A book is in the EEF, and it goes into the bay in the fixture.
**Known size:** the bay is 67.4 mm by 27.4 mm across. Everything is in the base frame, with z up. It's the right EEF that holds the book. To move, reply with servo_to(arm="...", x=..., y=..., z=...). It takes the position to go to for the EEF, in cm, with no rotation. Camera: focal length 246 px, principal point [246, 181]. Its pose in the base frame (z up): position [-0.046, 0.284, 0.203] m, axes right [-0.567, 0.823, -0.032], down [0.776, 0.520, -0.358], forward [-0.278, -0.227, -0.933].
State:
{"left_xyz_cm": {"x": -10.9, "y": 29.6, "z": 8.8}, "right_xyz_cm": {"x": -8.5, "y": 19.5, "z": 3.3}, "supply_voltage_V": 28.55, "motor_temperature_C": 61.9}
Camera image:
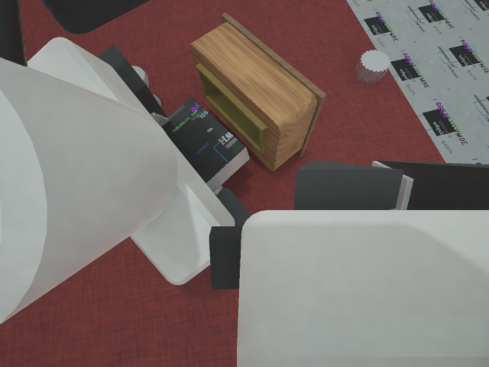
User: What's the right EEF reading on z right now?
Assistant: 3.3
